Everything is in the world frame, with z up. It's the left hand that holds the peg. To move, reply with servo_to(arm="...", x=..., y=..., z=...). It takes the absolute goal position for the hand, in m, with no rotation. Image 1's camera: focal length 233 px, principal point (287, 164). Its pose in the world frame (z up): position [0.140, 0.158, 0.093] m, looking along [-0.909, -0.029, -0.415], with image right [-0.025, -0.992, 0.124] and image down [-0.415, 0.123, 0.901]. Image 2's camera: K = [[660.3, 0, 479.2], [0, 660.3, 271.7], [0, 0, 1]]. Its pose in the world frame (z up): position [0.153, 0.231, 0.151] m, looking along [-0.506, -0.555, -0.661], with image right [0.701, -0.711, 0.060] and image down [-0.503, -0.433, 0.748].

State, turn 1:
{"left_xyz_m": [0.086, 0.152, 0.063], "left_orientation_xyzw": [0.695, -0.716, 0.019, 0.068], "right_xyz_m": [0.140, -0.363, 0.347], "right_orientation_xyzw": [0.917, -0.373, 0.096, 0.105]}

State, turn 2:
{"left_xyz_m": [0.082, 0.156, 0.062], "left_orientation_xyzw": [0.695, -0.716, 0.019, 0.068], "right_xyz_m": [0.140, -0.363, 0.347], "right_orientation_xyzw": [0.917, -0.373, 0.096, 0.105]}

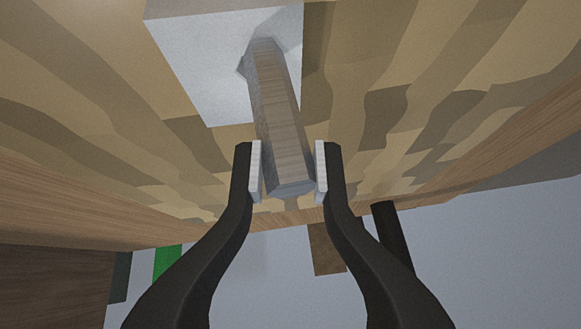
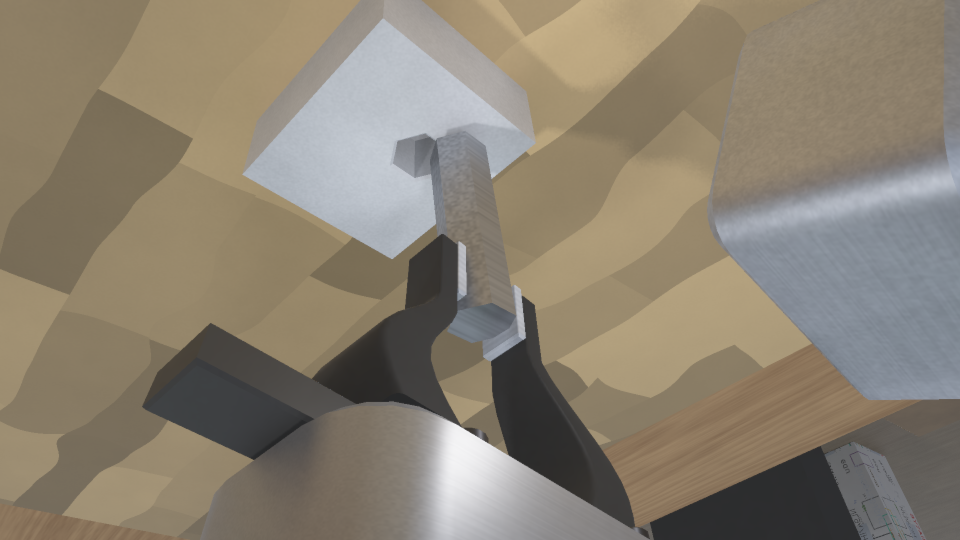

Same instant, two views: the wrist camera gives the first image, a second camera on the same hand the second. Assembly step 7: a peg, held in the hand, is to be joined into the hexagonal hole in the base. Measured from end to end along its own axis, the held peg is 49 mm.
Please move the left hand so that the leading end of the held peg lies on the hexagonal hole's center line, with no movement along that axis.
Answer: servo_to(arm="left", x=0.073, y=0.160, z=0.062)
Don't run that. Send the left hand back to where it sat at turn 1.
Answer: servo_to(arm="left", x=0.086, y=0.152, z=0.063)
